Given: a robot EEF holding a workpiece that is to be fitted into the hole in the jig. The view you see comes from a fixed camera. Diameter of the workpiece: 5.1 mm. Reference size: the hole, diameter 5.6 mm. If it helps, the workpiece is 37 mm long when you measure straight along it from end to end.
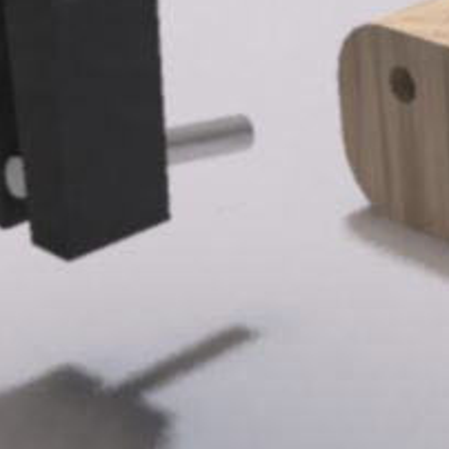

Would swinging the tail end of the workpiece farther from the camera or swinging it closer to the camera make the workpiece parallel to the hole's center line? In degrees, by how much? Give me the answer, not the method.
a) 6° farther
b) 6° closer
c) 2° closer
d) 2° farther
a

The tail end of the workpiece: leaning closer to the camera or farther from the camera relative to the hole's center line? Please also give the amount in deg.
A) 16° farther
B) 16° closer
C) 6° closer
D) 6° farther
C
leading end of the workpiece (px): (242, 132)
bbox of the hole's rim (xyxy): [388, 65, 416, 103]
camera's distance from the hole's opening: 37.9 cm
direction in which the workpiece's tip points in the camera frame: [0.75, -0.11, 0.65]
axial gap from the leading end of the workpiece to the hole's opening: 28.1 mm
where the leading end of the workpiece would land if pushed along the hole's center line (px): (396, 70)
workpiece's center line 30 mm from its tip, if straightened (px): (60, 204)
